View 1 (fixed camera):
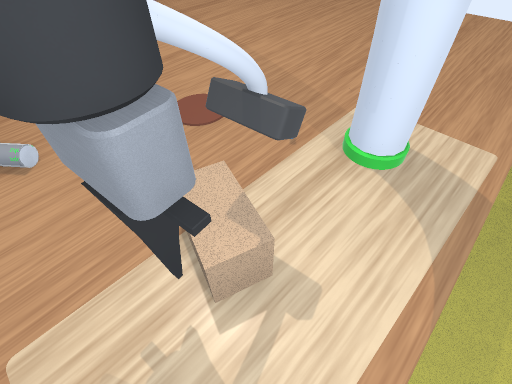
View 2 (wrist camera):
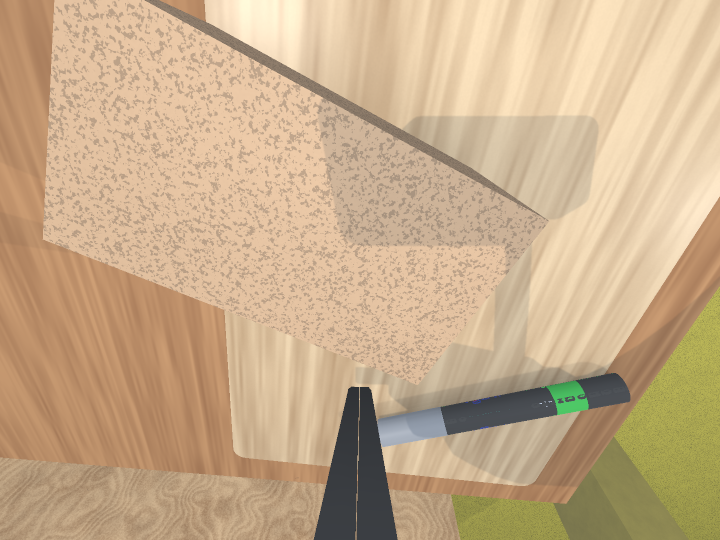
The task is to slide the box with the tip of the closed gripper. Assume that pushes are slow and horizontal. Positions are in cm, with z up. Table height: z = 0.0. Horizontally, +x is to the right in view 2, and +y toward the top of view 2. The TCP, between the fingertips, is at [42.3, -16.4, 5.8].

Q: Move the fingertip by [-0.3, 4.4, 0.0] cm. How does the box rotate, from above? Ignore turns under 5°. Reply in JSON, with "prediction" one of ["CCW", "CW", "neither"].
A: {"prediction": "CCW"}

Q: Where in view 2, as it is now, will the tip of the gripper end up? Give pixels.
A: [348, 288]
